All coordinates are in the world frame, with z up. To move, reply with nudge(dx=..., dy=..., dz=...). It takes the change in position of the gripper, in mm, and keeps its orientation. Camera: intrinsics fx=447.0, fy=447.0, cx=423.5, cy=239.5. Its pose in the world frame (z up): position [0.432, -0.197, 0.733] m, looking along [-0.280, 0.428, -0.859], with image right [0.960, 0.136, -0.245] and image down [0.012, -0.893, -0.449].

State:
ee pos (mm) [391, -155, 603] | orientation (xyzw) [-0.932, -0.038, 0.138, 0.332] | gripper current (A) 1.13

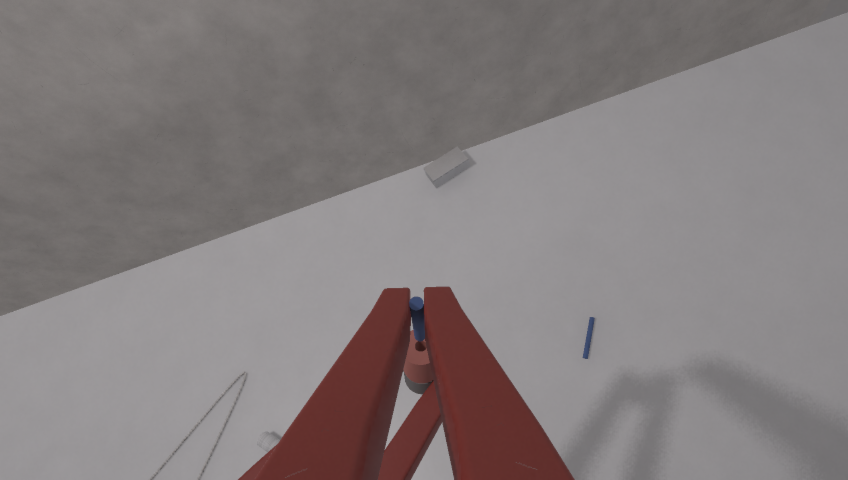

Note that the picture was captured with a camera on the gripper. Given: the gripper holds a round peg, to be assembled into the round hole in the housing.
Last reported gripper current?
1.13 A

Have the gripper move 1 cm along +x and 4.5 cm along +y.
nudge(dx=10, dy=45, dz=0)
